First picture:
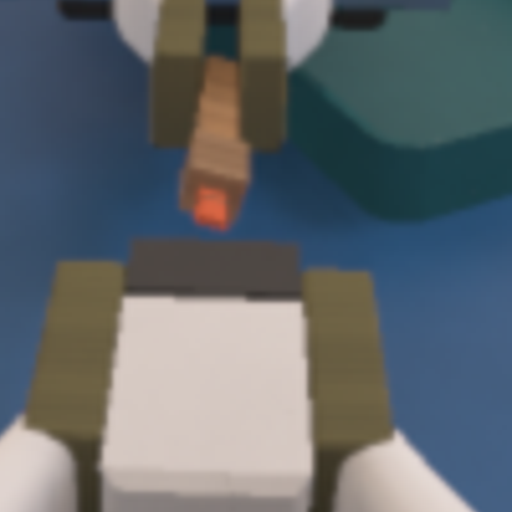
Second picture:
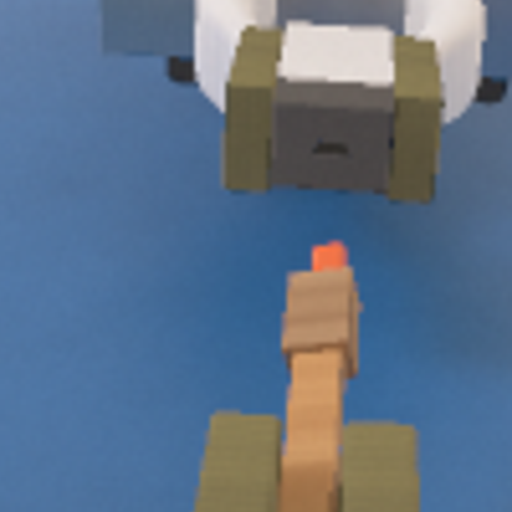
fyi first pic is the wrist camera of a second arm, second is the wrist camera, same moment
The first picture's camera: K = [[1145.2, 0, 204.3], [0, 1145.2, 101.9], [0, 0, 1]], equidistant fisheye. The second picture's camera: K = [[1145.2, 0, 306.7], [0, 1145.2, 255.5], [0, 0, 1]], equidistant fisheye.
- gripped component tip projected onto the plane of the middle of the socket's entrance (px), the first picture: (207, 323)

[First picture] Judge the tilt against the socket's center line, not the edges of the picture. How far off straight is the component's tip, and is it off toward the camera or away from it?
9°, toward the camera

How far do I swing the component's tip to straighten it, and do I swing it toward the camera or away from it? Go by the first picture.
9°, away from the camera

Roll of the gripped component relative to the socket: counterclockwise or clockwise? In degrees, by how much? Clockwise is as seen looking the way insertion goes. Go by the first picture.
Can't tell exactly from this view: probably between 3° clockwise and 36° counterclockwise. I'd look again from closer, or from another side.
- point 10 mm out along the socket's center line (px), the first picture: (215, 241)
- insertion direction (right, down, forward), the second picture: [0.05, -0.52, 0.85]
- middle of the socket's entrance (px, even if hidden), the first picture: (213, 289)
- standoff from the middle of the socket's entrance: 22.2 mm

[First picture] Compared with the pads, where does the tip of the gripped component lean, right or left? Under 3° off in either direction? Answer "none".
none
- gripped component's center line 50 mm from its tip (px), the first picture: (218, 100)
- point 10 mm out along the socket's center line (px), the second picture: (329, 177)
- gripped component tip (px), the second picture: (328, 248)
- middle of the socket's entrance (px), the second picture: (331, 149)
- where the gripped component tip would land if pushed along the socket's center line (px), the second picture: (332, 179)
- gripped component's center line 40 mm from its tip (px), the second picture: (312, 453)

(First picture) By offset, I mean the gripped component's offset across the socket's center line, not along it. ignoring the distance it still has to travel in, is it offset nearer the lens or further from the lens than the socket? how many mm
further from the lens, 5.6 mm

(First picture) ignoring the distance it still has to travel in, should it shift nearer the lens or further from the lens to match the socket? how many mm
nearer the lens, 5.6 mm
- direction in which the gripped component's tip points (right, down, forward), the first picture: [-0.03, 0.35, -0.94]
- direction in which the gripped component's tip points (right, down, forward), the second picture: [0.06, -0.64, 0.76]
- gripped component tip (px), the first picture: (211, 222)
